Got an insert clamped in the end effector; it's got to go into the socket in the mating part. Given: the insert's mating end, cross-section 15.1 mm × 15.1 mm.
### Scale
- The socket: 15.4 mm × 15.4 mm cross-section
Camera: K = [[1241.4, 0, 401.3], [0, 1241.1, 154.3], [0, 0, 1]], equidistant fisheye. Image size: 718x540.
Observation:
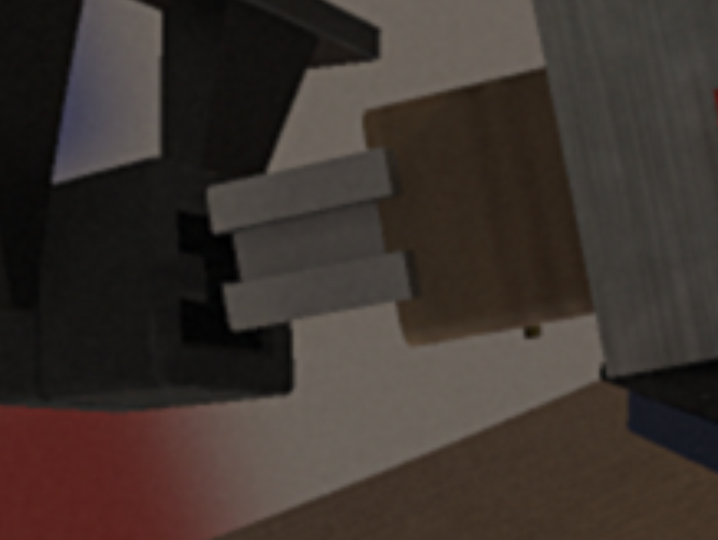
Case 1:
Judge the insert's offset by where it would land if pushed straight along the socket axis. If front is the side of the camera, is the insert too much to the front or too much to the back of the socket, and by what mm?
Too much to the front, 7 mm.
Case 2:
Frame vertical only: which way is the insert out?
Toward the top
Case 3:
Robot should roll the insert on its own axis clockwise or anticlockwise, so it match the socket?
clockwise
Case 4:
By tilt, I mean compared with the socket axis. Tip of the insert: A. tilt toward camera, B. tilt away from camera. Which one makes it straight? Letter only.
B
